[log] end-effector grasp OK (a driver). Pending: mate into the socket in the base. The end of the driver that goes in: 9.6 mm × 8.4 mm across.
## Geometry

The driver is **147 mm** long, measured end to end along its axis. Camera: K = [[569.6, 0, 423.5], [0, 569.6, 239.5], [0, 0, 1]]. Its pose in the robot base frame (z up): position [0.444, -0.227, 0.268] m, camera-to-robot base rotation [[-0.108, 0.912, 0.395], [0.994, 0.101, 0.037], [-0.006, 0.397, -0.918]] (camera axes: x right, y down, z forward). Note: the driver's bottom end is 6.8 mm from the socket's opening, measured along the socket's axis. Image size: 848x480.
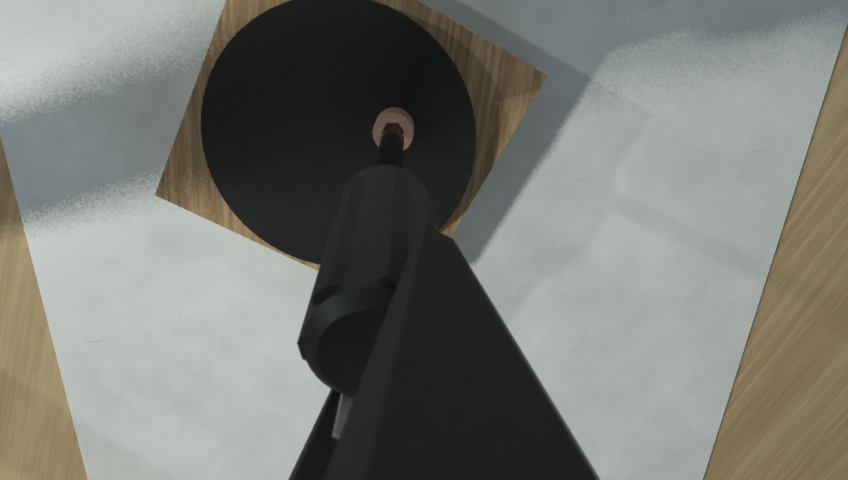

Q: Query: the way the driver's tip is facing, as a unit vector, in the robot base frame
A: [-0.04, -0.03, -1.00]
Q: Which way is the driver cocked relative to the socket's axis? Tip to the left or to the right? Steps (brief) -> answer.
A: Tip at (392, 137)
50 mm back along its center line: (388, 177)
If it were straight, that would be at (383, 171)
The difference has a component of 4.4 px to the right
At about 2.97 px/mm, that's 4.4 / 2.97 = 1.5 mm
Its tail end leans asin(1.5 / 50) = 2° that way, so its tip points to the left
Answer: Left
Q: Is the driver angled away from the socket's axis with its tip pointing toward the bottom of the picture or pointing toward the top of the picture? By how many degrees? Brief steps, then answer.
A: Tip at (392, 137)
50 mm back along its center line: (388, 177)
If it were straight, that would be at (383, 171)
The difference has a component of 6.0 px toward the bottom of the picture
At about 2.87 px/mm, that's 6.0 / 2.87 = 2.1 mm
Its tail end leans asin(2.1 / 50) = 2° that way, so its tip points toward the top of the picture
Answer: Up, 2°
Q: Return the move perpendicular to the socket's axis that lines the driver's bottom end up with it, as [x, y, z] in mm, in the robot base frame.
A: [-0.1, -0.2, 0.0]
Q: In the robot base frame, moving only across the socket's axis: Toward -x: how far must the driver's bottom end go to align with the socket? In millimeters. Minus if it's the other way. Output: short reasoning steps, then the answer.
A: Move to the right ≈ -0.1 mm, along [-0.11, 0.99, 0.00]
Move toward the bottom of the picture ≈ -0.1 mm, along [0.99, 0.11, 0.00]
x: -0.1 × -0.11 + -0.1 × 0.99 = -0.1 mm
Answer: 0.1
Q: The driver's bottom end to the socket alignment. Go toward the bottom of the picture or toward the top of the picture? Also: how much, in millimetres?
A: Up, 0.1 mm
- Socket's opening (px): (393, 133)
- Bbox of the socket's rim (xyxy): [381, 122, 404, 143]
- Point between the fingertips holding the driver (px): (388, 314)
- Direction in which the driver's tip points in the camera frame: [-0.02, -0.43, 0.90]
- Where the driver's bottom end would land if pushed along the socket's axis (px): (393, 133)
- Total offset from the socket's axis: 0.2 mm
